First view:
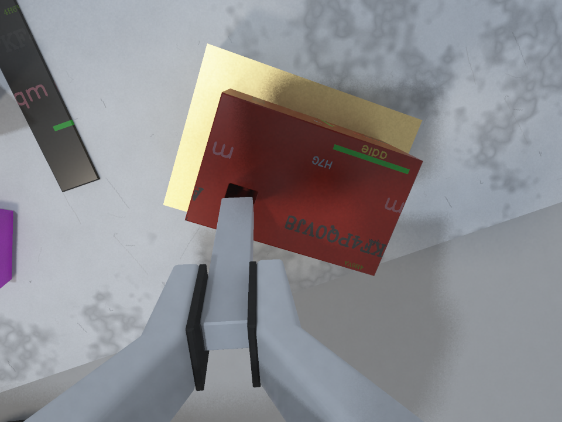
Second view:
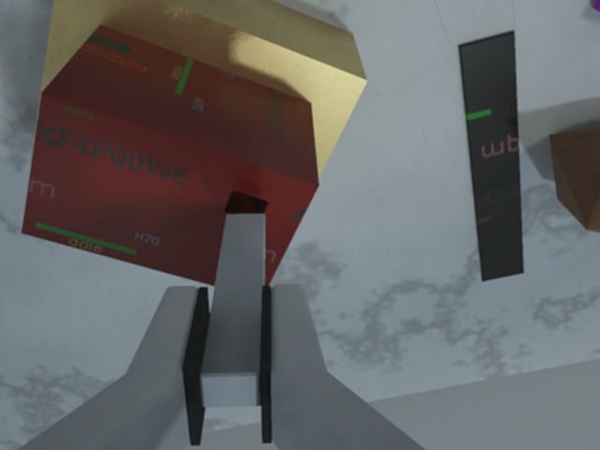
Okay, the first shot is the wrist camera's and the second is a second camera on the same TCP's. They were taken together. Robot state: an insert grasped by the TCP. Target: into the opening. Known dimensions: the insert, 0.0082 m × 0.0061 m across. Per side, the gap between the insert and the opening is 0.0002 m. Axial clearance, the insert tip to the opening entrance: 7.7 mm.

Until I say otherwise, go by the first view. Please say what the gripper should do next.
Swing the insert's tail end 9.8° toward the viewer, pivoting on its tip. Turn it 21.3° clockwise, as seen from its tail end. Shift the insert 1 mm toward the viewer. Then guide it straight in.
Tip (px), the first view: (238, 207)
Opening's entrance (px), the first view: (240, 197)
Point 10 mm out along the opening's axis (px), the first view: (239, 207)
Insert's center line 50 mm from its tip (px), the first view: (225, 336)
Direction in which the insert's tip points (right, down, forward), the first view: [-0.04, -0.45, 0.89]
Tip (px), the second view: (246, 225)
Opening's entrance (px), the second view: (246, 207)
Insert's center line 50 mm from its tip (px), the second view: (231, 391)
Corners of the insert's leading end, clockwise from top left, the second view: (226, 213), (265, 212), (265, 238), (227, 238)
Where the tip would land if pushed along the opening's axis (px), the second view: (248, 205)
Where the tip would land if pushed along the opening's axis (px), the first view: (238, 199)
